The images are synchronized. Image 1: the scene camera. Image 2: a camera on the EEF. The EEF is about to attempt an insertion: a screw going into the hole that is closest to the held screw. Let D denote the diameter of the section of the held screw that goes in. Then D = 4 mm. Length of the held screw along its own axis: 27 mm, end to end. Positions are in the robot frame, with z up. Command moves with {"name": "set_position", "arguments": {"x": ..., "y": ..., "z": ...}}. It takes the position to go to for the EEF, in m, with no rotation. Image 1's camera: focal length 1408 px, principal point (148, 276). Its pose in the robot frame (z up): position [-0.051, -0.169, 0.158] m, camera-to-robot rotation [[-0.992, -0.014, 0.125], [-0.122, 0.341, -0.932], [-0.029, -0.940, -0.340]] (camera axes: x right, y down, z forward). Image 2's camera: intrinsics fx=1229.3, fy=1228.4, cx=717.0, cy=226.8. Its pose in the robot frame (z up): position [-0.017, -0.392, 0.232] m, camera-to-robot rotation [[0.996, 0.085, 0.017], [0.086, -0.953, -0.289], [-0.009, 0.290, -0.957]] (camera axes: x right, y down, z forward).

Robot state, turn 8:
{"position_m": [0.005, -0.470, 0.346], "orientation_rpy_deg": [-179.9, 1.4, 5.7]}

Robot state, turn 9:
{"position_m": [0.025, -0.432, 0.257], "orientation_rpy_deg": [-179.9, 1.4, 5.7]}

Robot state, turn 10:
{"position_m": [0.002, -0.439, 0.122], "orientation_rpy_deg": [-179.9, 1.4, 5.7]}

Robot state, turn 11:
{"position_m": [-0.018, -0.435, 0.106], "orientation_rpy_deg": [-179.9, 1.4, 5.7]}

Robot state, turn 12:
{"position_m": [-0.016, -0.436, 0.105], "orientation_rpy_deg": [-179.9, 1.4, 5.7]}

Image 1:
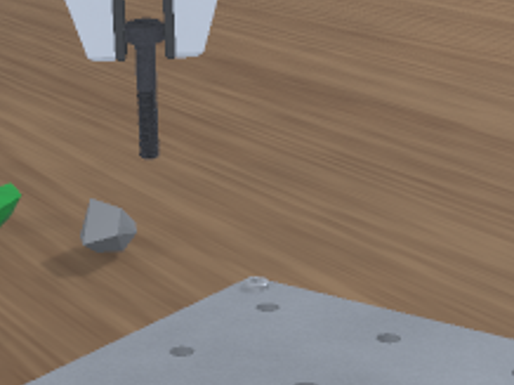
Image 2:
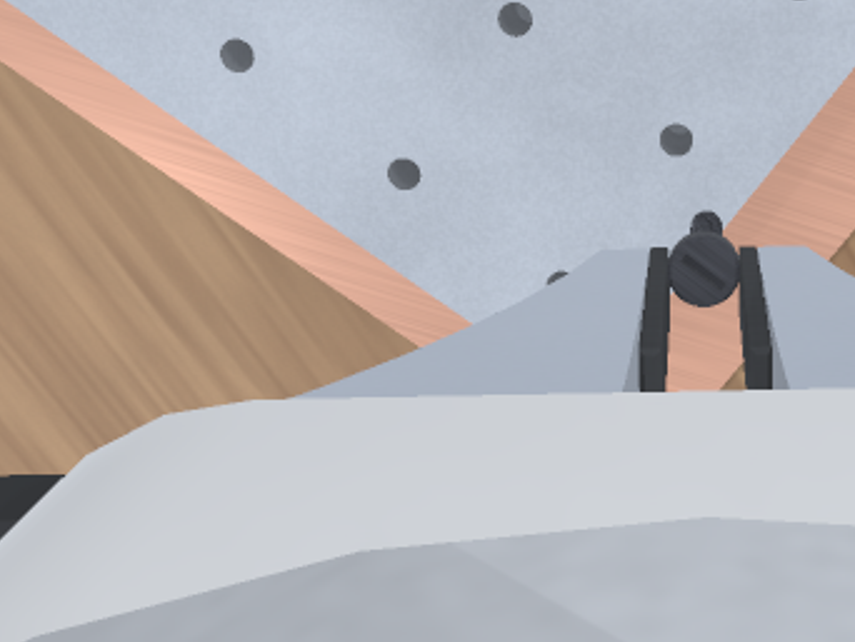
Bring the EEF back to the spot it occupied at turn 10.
{"name": "set_position", "arguments": {"x": 0.002, "y": -0.439, "z": 0.122}}
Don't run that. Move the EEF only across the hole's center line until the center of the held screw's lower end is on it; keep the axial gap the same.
{"name": "set_position", "arguments": {"x": -0.022, "y": -0.435, "z": 0.105}}
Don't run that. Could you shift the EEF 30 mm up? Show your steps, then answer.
Now at [-0.016, -0.436, 0.105]
Move by [0.000, 0.000, 0.030]
x: -0.016 + 0.000 = -0.016
y: -0.436 + 0.000 = -0.436
z: 0.105 + 0.030 = 0.135
Answer: {"name": "set_position", "arguments": {"x": -0.016, "y": -0.436, "z": 0.135}}
